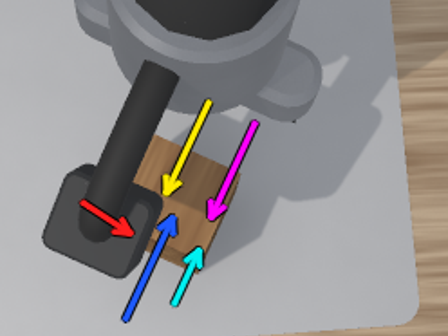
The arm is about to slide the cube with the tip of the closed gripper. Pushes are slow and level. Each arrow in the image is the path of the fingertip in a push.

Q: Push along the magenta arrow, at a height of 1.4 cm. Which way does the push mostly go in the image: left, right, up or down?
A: down

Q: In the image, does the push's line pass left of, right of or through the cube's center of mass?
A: Right of it

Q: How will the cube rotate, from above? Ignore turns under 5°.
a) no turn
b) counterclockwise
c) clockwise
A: c
